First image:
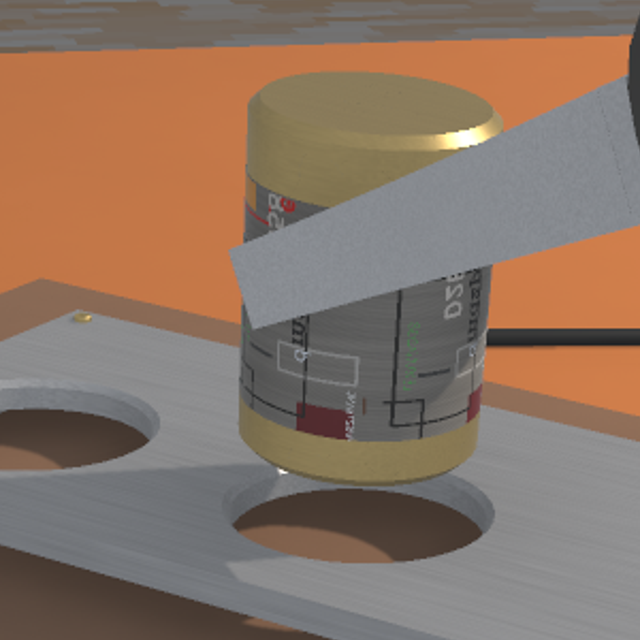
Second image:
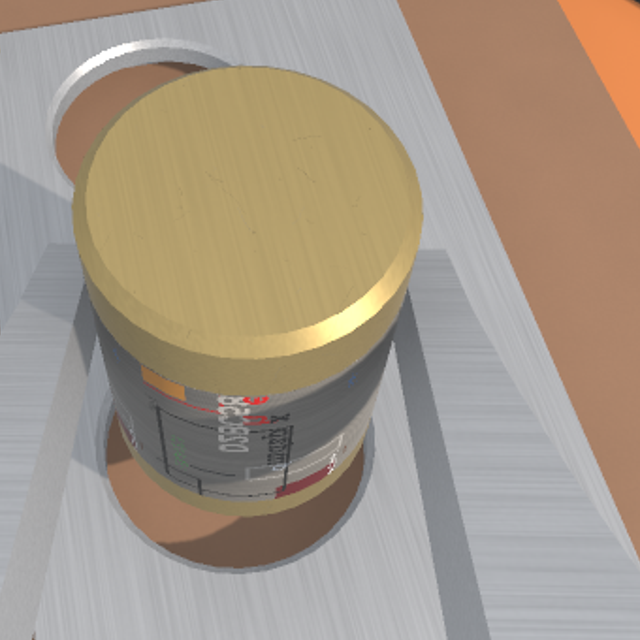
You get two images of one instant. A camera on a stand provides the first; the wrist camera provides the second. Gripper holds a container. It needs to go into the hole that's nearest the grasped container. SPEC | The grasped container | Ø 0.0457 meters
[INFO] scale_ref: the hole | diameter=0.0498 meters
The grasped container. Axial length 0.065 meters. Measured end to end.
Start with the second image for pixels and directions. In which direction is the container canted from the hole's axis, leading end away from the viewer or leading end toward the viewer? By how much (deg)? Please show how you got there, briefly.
Leading end at [243, 394]
50 mm back along its center line: [246, 252]
If it were straight, that would be at [246, 240]
The difference has a component of 12.1 px toward the viewer
At about 5.89 px/mm, that's 12.1 / 5.89 = 2.1 mm
Its rear end leans asin(2.1 / 50) = 2° that way, so its leading end points away from the viewer
So: 2° away
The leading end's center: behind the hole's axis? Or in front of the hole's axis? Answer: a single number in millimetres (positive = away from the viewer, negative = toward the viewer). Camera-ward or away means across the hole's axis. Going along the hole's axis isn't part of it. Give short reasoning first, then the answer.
The second image: leading end at [243, 394], hole at [235, 433]
The first image: leading end at [358, 441], hole at [358, 507]
Let g be the gap along the axis, d the offset away from the second image's camera, and s the offset to the right in the second image
s ≈ 1.5 mm
In the second image it looks 6.9 mm out along the axis: 0.4 g + 0.92 d - 0.01 s = 6.9
In the first image it looks 12.6 mm out along the axis: 0.92 g + 0.27 d + 0.28 s = 12.6
Solving: g = 12.6 mm, d = 2.0 mm
So: +2.0
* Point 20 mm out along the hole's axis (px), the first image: [361, 410]
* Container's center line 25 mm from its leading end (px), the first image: [365, 318]
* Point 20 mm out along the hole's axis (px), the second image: [235, 386]
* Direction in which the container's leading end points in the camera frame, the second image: [0.00, 0.53, 0.85]
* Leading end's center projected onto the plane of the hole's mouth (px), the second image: [243, 423]
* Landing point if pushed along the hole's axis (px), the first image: [356, 502]
